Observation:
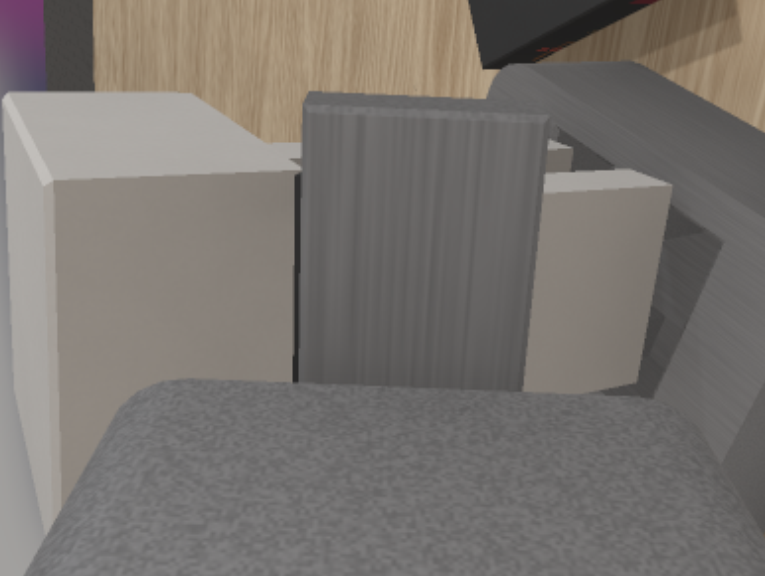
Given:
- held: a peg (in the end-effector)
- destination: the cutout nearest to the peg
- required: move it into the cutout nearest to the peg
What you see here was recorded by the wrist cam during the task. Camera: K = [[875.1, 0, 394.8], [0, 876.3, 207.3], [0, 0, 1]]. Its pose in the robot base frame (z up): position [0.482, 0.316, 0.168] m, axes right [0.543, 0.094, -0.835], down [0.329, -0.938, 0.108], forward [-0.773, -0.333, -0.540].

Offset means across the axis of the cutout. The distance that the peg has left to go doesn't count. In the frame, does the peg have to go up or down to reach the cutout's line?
It has to go down in the frame.

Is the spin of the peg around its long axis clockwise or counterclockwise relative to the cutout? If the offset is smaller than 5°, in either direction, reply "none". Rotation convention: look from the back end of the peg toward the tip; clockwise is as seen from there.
counterclockwise

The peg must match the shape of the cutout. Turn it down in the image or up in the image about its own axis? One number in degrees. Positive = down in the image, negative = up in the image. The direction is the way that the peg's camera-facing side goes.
14

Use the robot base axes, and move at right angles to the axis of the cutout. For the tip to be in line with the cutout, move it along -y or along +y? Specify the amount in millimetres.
-y, 5.2 mm

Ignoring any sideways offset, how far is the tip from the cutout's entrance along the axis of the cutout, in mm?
2.5 mm

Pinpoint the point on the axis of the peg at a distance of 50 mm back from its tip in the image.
[368, 274]

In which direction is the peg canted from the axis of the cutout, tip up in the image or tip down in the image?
down

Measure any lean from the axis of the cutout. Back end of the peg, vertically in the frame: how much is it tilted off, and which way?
4°, up

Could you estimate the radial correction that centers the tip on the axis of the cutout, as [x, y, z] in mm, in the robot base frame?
[1.3, -5.2, 0.0]

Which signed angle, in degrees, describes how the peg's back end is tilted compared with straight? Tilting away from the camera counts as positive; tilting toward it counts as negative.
+4°

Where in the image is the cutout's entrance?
[594, 275]

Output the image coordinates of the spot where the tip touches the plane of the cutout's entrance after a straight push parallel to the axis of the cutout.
[594, 250]

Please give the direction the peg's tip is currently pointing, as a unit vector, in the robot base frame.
[0.10, -0.02, -1.00]

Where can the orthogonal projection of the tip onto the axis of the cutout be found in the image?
[586, 277]

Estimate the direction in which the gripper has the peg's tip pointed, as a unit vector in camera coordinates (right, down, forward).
[0.88, -0.06, 0.47]

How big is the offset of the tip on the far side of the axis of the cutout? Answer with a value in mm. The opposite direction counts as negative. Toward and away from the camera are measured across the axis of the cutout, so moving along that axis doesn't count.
-1.5

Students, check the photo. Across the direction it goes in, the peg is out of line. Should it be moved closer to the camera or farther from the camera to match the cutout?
Farther

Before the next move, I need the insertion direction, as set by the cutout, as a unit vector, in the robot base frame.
[0.00, 0.00, -1.00]

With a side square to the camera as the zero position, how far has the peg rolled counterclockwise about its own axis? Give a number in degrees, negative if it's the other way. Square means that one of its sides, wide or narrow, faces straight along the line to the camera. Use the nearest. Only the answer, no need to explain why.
-23
